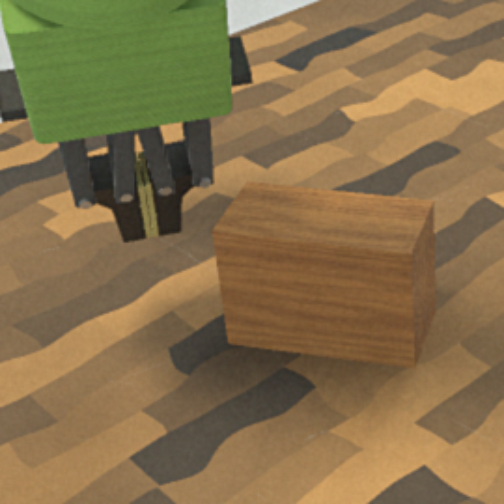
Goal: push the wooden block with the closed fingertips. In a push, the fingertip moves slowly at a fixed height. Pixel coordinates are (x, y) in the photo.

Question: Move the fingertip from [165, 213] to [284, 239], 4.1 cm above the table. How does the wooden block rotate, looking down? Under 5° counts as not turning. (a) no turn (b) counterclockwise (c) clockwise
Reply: a
